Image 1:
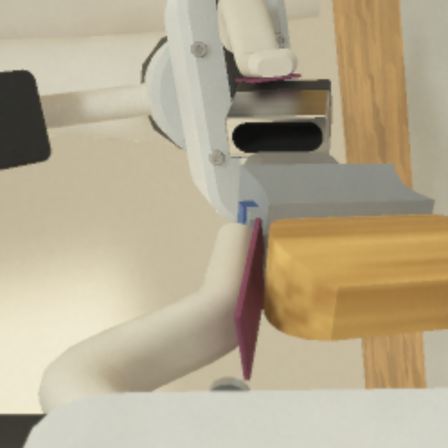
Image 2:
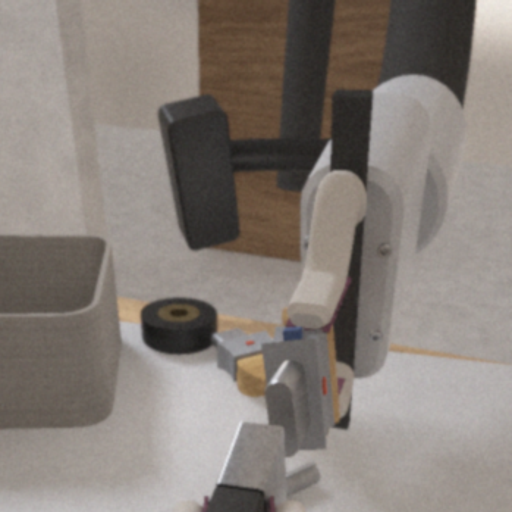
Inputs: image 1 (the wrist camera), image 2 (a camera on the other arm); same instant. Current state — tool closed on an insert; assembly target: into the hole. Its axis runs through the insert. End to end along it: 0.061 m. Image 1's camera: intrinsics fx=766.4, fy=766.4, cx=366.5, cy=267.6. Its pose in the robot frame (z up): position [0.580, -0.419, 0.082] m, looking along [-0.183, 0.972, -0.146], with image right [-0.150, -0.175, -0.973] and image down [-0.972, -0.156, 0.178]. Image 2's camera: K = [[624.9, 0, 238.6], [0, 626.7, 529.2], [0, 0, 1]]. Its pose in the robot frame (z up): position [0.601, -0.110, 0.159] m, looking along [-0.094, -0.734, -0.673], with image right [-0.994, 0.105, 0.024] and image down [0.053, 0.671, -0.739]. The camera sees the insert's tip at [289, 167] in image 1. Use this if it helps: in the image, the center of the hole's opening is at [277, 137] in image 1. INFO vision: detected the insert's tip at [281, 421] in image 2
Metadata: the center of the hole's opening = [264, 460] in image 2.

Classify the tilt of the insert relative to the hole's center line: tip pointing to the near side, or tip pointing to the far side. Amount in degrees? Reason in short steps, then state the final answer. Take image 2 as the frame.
Tip at [281, 421]
50 mm back along its center line: [312, 365]
If it were straight, that would be at [317, 309]
The difference has a component of 47.8 px to the far side
At about 2.65 px/mm, that's 47.8 / 2.65 = 18.0 mm
Its back end leans asin(18.0 / 50) = 21° that way, so its tip points to the near side
Answer: Near side, 21 deg

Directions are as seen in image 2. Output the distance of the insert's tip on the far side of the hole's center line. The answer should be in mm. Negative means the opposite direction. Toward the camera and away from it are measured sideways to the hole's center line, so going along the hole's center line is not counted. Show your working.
Image 2: tip at [281, 421], hole at [264, 460]
Image 1: tip at [289, 167], hole at [277, 137]
Let g be the gap along the axis, d the offset away from image 2's camera, and s the offset to the right in image 2
s ≈ 1.0 mm
In image 2 it looks 11.1 mm out along the axis: 0.75 g - 0.66 d = 11.1
In image 1 it looks 4.0 mm across the axis (right is positive): 0.85 d + 0.53 s = 4.0
Solving: g = 18.4 mm, d = 4.1 mm
Answer: +4.1

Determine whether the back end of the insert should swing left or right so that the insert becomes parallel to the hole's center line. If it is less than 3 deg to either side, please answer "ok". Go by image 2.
Left

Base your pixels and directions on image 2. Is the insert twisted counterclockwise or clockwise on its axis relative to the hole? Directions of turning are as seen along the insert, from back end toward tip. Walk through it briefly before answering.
Across its tip, its midline runs from [268, 421] to [295, 420]
Matched to the hole, that would run from [268, 419] to [295, 422]
So it's rolled about 10° clockwise
Answer: Clockwise

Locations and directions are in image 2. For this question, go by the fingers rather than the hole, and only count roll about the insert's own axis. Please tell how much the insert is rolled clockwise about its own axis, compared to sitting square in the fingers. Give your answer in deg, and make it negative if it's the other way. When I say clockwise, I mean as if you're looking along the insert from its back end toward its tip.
+10
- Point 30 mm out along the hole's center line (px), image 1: [265, 191]
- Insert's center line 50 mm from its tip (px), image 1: [378, 273]
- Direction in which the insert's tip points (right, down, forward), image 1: [-0.38, -0.46, 0.80]
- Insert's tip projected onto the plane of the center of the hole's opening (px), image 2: [265, 472]
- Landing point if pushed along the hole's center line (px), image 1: [294, 136]
